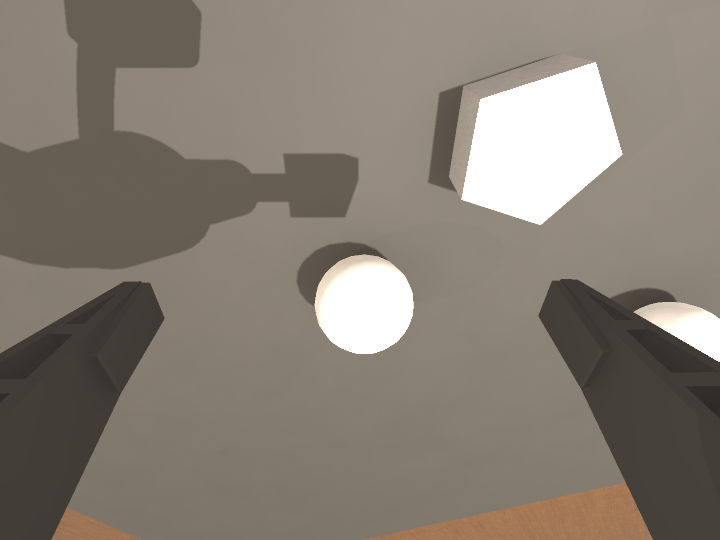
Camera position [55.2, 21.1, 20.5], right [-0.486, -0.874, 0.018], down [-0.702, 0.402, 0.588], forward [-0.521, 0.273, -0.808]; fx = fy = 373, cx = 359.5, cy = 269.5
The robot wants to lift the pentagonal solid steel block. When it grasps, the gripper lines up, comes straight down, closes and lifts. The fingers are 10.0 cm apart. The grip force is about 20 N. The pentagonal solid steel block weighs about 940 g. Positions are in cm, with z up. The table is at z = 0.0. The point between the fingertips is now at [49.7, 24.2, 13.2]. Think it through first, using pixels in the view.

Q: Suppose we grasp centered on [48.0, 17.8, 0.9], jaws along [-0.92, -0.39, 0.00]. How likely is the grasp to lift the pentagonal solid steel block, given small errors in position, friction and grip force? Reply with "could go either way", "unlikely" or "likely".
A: Open fingertips: [407, 42] and [542, 171]
Their height above the table: 0.9 cm
Way in: a finger hits the pentagonal solid steel block at [569, 179].
Answer: unlikely
